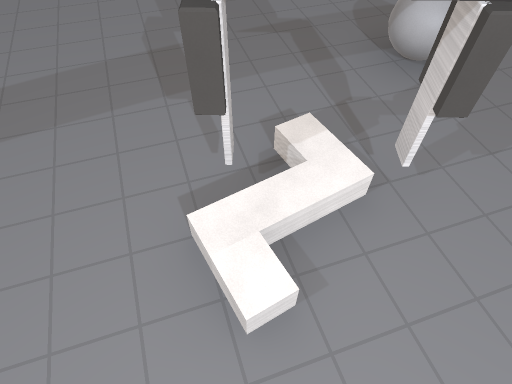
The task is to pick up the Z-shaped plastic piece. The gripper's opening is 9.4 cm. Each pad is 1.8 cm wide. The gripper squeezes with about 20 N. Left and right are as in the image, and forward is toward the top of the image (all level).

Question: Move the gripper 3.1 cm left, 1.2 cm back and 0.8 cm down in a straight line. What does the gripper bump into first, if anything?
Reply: The Z-shaped plastic piece
